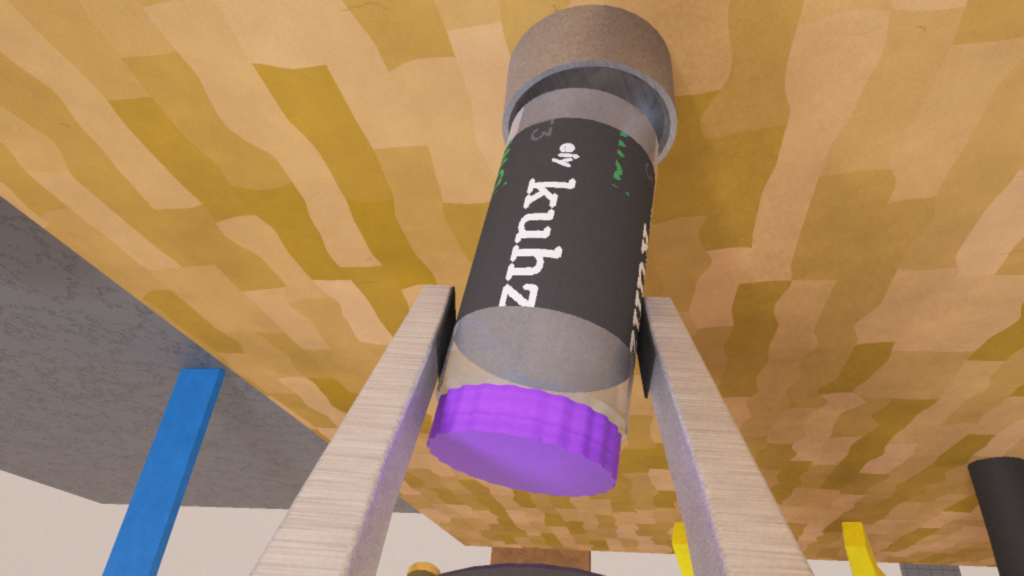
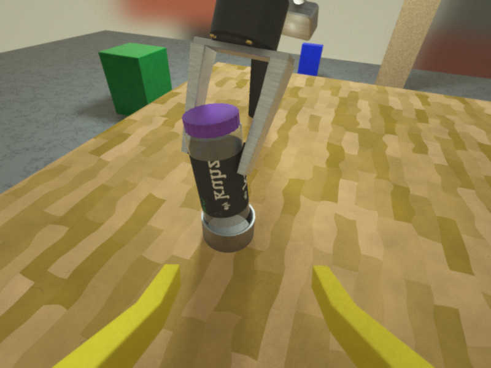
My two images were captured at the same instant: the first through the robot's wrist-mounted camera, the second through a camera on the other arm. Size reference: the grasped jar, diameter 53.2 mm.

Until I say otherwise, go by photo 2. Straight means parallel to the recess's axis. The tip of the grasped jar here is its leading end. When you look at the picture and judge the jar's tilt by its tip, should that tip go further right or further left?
The tip should go further left.

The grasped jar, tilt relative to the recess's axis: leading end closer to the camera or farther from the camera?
Closer

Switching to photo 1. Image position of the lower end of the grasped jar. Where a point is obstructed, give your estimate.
x=583, y=143

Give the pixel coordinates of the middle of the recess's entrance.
x=588, y=133

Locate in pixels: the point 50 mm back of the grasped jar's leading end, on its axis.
x=561, y=255

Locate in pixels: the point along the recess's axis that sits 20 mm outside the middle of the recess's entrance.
x=587, y=174

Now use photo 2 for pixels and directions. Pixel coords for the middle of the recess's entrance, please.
x=228, y=214

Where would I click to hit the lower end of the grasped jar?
x=226, y=211

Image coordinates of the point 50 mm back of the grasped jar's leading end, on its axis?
x=221, y=176

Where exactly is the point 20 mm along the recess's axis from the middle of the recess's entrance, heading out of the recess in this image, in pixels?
x=228, y=202

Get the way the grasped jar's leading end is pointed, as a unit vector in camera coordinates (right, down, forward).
[0.08, 0.80, 0.59]

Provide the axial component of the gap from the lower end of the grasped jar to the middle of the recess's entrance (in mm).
4.6 mm

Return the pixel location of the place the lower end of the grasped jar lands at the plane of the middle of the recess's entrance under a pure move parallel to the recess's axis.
x=226, y=214

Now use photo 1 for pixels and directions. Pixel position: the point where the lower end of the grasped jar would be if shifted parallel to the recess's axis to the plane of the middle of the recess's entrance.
x=583, y=134

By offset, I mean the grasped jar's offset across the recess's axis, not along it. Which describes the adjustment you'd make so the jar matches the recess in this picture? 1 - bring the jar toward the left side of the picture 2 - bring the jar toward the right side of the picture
2

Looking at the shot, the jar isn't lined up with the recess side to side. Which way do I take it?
Right

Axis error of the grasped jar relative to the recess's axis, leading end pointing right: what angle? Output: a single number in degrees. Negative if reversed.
8
